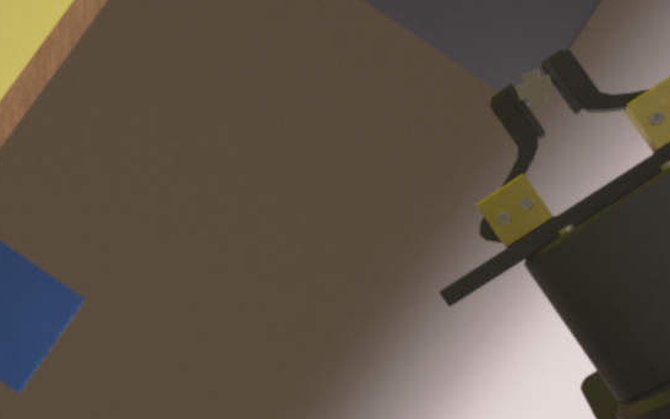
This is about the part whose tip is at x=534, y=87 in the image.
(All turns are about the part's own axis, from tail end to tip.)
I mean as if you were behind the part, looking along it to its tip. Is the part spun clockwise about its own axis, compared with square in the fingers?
no
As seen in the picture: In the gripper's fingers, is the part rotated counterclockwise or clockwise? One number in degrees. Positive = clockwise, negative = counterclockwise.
17
